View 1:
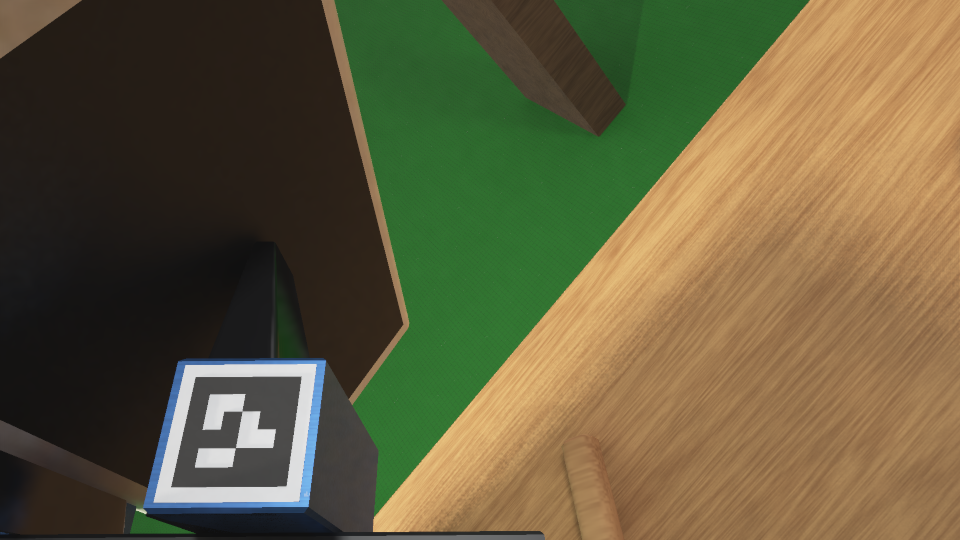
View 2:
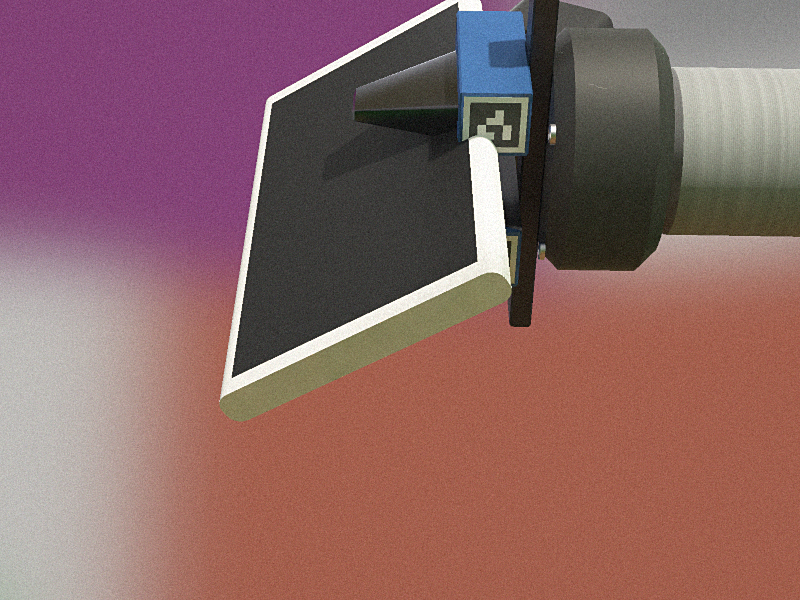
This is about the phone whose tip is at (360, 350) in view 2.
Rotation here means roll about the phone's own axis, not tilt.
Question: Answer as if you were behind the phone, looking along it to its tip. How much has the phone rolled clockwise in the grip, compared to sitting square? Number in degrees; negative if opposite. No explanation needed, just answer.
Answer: 32
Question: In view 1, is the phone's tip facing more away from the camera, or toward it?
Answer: Away
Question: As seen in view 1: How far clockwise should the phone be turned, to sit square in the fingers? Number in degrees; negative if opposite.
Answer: -32
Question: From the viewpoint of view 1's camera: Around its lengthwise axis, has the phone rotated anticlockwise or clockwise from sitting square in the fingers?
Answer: Clockwise
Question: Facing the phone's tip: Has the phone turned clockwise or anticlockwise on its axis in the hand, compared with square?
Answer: Anticlockwise
